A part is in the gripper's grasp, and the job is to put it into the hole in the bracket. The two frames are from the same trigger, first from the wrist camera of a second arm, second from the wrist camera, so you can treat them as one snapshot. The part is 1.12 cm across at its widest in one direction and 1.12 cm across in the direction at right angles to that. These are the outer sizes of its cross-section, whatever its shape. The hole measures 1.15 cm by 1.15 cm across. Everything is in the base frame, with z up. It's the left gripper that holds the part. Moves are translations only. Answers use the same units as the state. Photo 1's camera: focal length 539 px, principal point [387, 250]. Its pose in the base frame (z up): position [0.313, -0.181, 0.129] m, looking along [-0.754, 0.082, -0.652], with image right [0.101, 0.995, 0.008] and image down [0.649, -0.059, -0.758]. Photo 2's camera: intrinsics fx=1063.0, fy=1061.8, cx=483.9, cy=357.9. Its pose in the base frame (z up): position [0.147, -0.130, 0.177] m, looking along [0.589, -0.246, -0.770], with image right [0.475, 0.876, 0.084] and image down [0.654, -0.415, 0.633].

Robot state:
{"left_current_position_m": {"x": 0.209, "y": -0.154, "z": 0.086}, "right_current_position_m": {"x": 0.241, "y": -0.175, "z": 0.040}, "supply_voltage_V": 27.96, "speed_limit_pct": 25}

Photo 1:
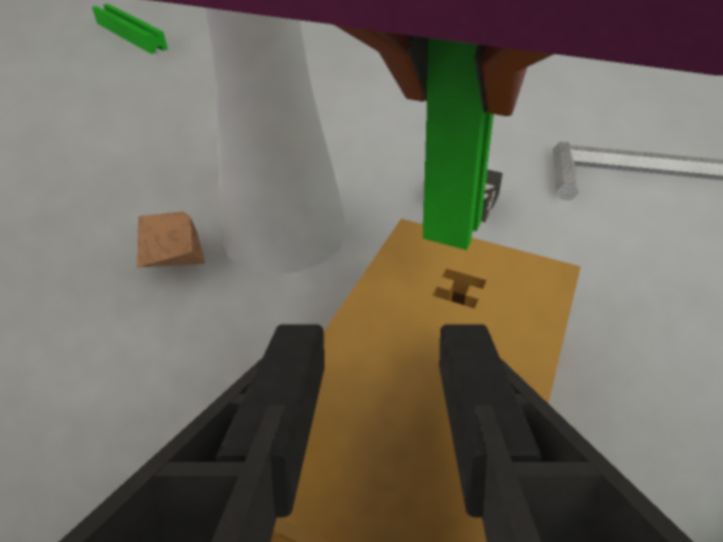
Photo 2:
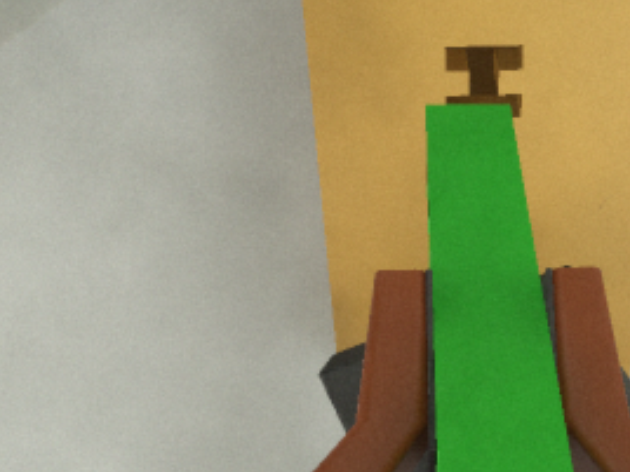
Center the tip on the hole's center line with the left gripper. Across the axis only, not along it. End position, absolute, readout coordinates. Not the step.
{"x": 0.211, "y": -0.151, "z": 0.086}
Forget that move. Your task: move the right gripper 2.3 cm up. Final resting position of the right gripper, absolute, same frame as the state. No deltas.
{"x": 0.241, "y": -0.175, "z": 0.063}
